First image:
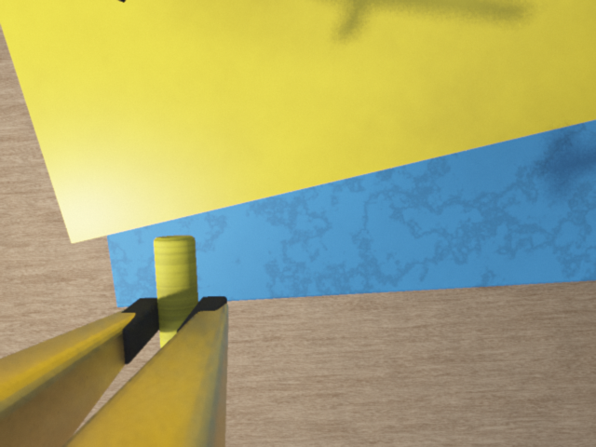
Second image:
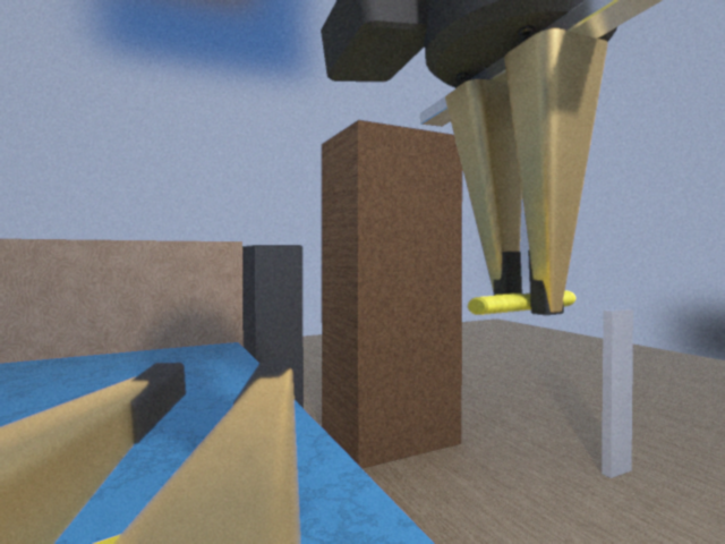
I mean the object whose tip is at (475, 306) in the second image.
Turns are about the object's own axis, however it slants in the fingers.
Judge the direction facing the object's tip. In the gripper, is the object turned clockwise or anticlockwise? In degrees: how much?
Anticlockwise, 6 deg
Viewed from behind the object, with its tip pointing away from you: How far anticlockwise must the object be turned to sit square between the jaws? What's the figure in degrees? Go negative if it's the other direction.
6
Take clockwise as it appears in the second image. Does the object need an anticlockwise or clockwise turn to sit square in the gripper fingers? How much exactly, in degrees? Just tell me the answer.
Clockwise, 6 deg
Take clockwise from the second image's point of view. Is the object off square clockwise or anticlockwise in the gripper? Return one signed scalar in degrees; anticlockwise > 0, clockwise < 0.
6
